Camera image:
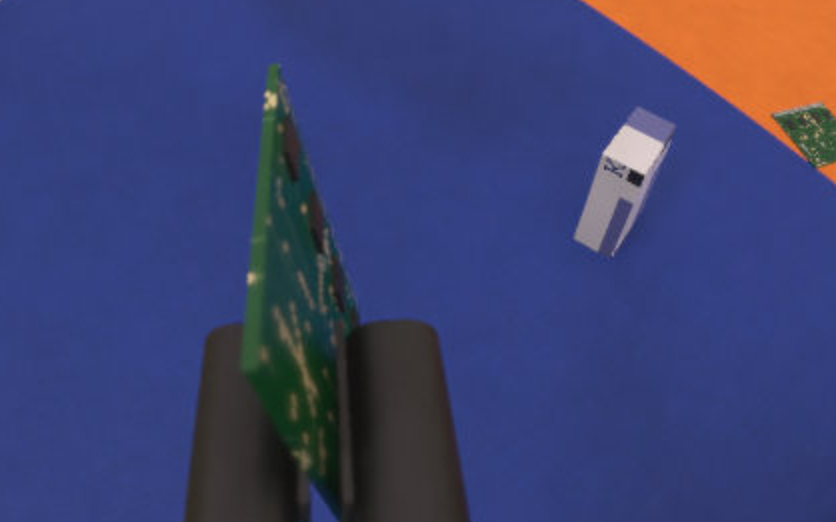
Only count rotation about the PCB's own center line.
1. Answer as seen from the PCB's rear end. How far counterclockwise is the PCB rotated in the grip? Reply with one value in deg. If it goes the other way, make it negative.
13

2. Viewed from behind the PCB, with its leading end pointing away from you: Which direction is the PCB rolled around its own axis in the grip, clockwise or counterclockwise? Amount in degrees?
counterclockwise, 13°

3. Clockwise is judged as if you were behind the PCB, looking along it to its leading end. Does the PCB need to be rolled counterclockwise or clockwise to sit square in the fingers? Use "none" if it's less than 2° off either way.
clockwise

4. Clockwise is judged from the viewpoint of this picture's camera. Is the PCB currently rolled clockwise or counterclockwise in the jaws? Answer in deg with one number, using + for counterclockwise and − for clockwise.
13
